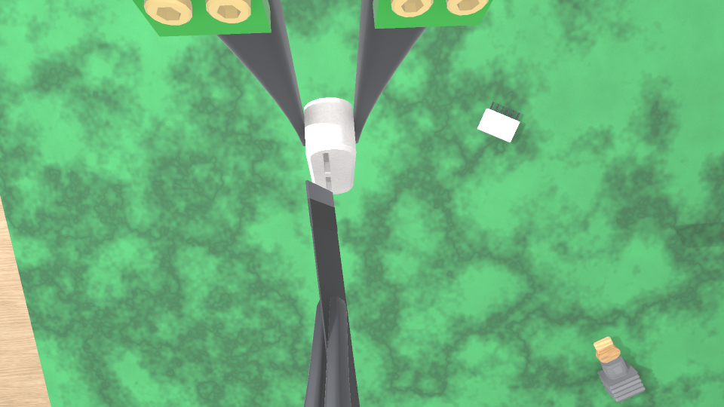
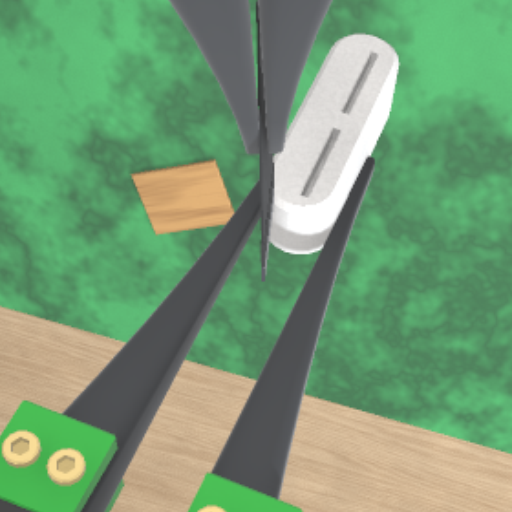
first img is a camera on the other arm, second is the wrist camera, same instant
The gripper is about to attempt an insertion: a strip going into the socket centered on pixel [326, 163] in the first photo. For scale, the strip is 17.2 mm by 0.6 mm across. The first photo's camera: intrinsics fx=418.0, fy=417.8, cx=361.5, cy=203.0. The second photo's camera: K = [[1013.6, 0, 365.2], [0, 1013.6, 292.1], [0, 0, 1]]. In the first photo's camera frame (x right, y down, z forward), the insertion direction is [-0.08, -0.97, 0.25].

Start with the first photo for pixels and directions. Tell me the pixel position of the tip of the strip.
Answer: (320, 186)
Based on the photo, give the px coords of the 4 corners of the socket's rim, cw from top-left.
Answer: (323, 153), (328, 153), (329, 172), (325, 173)
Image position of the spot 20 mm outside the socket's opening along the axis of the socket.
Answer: (330, 225)
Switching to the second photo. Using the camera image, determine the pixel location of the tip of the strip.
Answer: (267, 240)
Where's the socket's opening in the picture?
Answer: (321, 161)
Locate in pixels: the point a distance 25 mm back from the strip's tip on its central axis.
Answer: (266, 138)
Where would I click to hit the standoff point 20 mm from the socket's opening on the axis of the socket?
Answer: (328, 95)
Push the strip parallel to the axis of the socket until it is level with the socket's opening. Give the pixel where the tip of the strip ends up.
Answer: (266, 289)
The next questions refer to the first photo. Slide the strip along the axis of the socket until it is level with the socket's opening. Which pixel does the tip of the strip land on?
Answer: (316, 120)
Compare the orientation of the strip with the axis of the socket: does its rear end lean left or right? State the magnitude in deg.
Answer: Right, 3.7°
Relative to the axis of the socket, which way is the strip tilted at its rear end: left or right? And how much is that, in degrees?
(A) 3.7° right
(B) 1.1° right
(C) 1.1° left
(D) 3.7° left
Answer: A
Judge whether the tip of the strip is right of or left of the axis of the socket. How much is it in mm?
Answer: Left, 2.1 mm
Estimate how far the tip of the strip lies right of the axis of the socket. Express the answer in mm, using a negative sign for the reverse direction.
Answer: -2.1
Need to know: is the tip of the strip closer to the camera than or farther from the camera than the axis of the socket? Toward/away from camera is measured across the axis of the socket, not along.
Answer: Closer
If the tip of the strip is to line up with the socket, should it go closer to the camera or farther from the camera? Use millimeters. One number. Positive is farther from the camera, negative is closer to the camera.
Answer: 31.5
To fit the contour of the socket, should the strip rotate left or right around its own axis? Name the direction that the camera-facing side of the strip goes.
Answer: Right
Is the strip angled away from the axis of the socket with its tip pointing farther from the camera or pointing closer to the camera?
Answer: Closer
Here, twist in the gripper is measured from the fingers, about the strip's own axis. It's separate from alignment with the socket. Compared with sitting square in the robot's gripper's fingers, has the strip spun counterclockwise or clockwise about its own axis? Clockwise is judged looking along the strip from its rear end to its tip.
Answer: Clockwise
